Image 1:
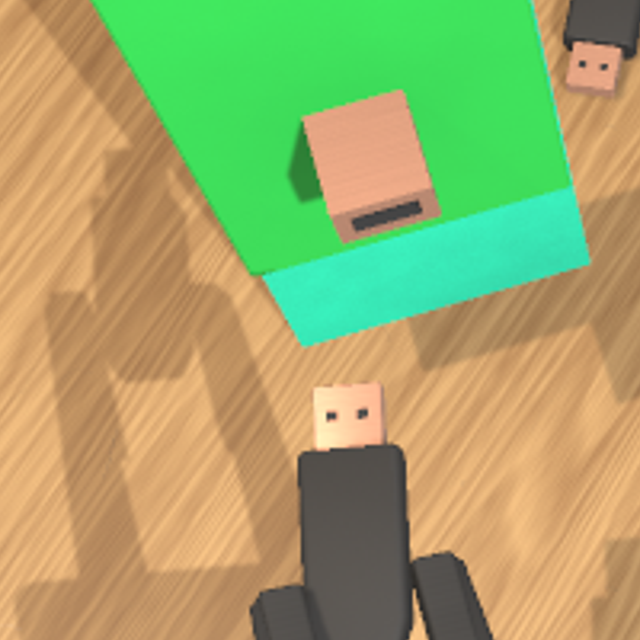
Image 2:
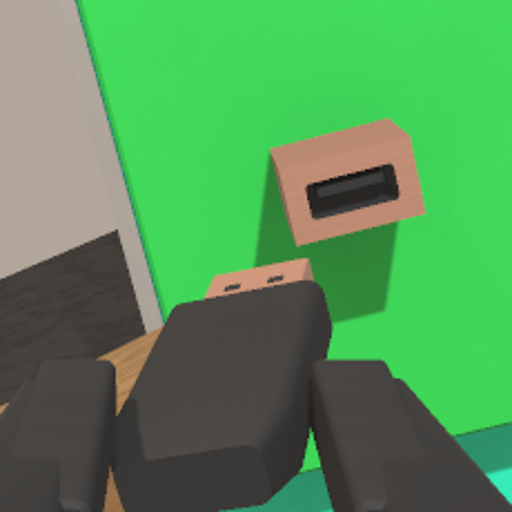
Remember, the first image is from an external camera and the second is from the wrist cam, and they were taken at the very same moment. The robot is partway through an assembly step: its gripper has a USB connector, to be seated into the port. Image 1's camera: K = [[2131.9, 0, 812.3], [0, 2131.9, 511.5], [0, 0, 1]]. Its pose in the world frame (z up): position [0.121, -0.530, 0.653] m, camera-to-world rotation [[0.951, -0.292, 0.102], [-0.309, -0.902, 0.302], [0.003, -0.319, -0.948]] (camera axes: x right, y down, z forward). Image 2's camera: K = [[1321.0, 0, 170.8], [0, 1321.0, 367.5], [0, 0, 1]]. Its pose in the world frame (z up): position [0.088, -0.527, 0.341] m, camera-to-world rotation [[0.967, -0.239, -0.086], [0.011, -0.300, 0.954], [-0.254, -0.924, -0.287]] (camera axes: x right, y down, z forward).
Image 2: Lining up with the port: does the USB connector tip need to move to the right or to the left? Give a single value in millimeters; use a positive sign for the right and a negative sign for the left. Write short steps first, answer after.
Tip at (265, 283), port at (352, 191)
Gap along the axis ≈ 29.3 mm
Pushed straight in, it lands at (253, 234)
Its miss has a component of 97.8 px to the left
Scale that way ≈ 7.03 px/mm
Offset = 97.8 / 7.03 = 13.9 mm
So: 13.9

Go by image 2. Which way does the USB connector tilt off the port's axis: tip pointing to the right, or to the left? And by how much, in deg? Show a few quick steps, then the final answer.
Tip at (265, 283)
30 mm back along its center line: (225, 391)
If it were straight, that would be at (282, 354)
The difference has a component of 55.2 px to the left
At about 9.9 px/mm, that's 55.2 / 9.9 = 5.6 mm
Its rear end leans asin(5.6 / 30) = 11° that way, so its tip points to the right
So: right, 11°

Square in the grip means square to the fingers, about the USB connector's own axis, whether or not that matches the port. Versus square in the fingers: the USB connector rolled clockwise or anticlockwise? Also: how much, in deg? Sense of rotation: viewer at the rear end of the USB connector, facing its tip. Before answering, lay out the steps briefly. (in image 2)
Across its tip, its midline runs from (218, 292) to (312, 273)
Square in the fingers, that would run from (216, 279) to (314, 286)
So it's rolled about 16° anticlockwise
So: anticlockwise, 16°

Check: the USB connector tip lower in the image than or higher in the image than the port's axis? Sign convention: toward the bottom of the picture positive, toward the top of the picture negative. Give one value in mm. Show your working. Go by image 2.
Tip at (265, 283), port at (352, 191)
Gap along the axis ≈ 29.3 mm
Pushed straight in, it lands at (253, 234)
Its miss has a component of 42.5 px toward the bottom of the picture
Scale that way ≈ 6.95 px/mm
Offset = 42.5 / 6.95 = 6.1 mm
So: 6.1

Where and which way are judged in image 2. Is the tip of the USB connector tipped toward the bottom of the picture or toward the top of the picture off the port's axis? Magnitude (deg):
up, 8°

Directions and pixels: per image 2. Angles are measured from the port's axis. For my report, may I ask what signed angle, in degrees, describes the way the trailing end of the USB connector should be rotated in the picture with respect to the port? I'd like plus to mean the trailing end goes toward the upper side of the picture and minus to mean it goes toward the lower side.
+8°
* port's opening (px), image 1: (386, 216)
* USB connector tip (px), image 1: (348, 387)
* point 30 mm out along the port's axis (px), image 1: (429, 361)
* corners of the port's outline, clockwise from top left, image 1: (349, 219), (418, 199), (423, 212), (355, 232)
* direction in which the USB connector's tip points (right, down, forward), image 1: [-0.10, -0.97, 0.23]
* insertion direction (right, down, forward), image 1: [-0.31, -0.90, 0.30]
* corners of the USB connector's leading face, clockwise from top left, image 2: (213, 275), (308, 256), (317, 290), (222, 308)
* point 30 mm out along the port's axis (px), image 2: (382, 235)
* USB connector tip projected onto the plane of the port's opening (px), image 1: (309, 244)
